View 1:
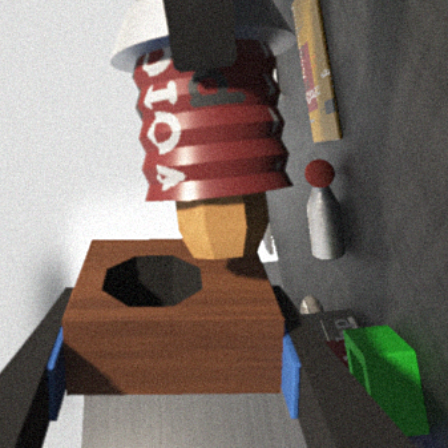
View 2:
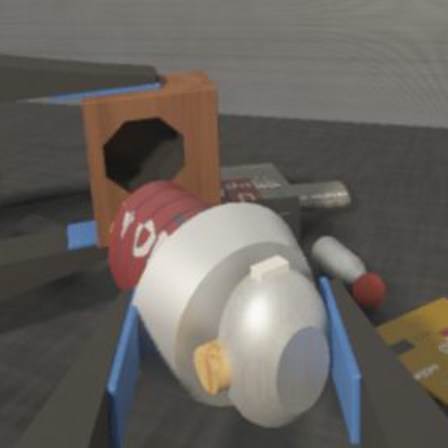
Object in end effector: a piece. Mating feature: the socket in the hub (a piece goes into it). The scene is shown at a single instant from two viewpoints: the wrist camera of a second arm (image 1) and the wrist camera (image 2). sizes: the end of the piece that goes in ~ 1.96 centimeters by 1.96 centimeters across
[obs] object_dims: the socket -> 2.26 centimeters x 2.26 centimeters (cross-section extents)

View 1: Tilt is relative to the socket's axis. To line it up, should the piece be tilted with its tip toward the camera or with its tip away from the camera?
Tilt it 17.4° with its tip away from the camera.
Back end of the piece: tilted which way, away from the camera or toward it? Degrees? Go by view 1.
Away from the camera, 17.4°
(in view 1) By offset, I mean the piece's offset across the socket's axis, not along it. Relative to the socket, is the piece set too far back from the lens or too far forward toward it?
Too far forward toward the lens, 4 mm.
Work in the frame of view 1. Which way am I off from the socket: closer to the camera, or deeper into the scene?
Closer to the camera.
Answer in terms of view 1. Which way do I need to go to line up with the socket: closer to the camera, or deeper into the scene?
Deeper into the scene.
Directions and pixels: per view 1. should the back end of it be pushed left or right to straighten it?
right
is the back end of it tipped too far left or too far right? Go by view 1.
left
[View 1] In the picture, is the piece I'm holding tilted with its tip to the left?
No
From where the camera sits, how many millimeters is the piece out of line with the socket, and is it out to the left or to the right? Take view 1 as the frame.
16 mm, to the right
